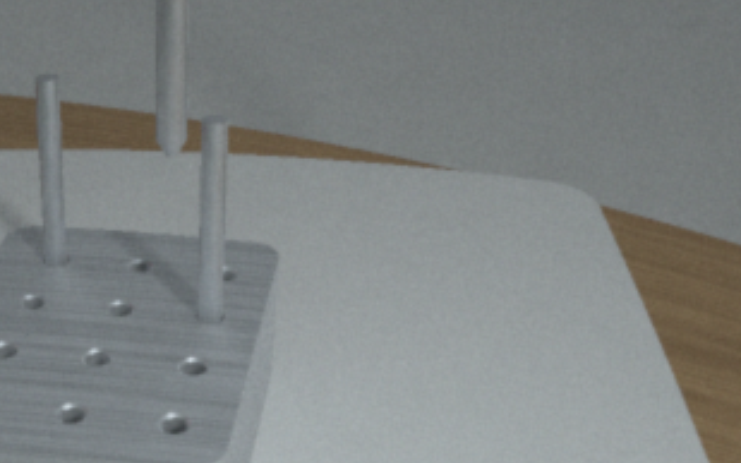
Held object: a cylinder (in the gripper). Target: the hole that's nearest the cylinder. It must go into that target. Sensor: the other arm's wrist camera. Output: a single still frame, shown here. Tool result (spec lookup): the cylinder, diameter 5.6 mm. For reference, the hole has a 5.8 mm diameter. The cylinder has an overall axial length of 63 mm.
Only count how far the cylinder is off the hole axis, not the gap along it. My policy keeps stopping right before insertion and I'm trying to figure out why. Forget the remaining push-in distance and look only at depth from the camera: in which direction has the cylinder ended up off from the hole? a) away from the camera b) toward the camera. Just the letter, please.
a
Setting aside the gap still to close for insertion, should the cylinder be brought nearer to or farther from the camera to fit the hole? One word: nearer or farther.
nearer
